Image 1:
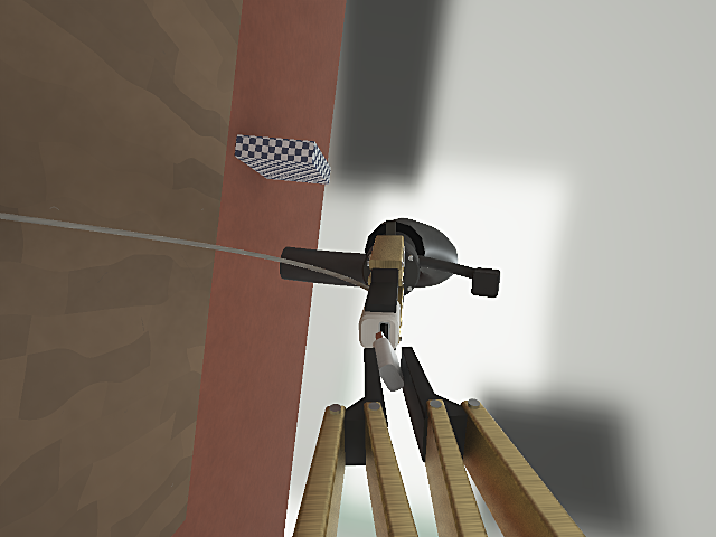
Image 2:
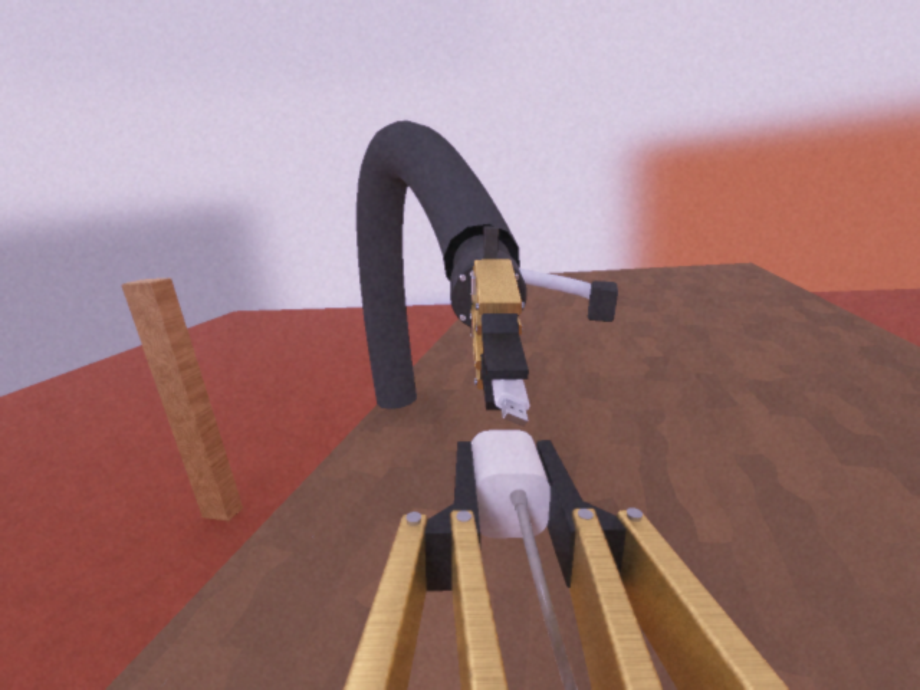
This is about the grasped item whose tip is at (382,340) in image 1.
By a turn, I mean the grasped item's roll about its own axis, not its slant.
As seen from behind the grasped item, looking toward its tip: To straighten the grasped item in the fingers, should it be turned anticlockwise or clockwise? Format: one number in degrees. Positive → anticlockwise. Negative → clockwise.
-28
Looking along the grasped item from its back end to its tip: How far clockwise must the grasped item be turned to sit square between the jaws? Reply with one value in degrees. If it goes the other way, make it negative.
28
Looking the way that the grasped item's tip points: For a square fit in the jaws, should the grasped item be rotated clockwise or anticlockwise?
Clockwise
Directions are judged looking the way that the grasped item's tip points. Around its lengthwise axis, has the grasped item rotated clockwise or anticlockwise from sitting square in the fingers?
Anticlockwise
